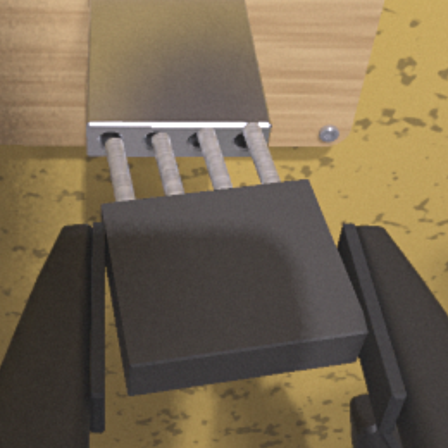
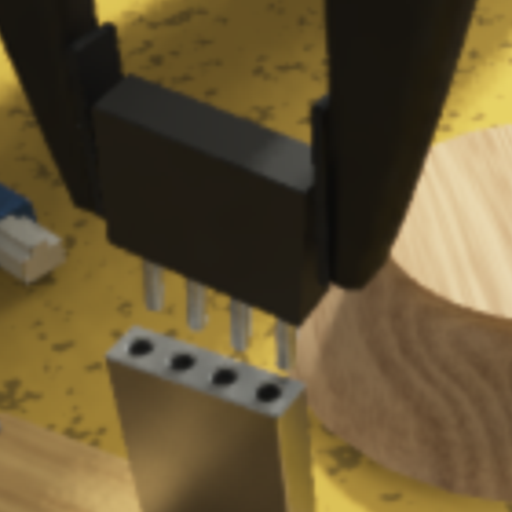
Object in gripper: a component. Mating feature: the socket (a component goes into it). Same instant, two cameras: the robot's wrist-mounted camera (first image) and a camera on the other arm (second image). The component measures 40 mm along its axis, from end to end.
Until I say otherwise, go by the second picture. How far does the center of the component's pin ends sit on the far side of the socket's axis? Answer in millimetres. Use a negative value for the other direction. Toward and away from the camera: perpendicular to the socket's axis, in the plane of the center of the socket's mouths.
4
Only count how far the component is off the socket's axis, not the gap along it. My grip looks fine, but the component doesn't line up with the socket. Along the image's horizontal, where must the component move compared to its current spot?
To the left of it.
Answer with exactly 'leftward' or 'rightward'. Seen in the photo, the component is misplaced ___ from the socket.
rightward
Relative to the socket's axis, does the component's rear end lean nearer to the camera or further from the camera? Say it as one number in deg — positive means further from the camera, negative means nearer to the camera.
-8.3
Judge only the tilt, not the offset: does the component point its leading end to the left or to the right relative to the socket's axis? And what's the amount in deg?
left, 4.6 degrees
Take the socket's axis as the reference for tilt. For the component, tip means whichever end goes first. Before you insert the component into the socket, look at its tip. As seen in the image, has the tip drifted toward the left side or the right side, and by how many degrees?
The left side, 4.6 degrees
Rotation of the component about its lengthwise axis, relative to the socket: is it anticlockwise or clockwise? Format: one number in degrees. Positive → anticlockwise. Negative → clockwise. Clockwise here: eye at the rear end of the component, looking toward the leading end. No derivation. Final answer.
0.0
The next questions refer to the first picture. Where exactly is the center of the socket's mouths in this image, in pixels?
[178, 141]
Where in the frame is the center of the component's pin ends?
[183, 135]
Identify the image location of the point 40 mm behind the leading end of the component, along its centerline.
[248, 364]
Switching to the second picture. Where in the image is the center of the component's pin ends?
[219, 333]
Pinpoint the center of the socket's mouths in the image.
[202, 368]
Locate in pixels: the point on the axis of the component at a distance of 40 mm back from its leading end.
[214, 130]
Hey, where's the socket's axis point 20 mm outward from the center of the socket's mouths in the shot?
[186, 265]
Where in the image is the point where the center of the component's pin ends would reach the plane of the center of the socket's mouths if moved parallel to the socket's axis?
[221, 349]
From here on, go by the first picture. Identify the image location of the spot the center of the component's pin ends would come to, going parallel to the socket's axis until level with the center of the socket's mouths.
[181, 121]
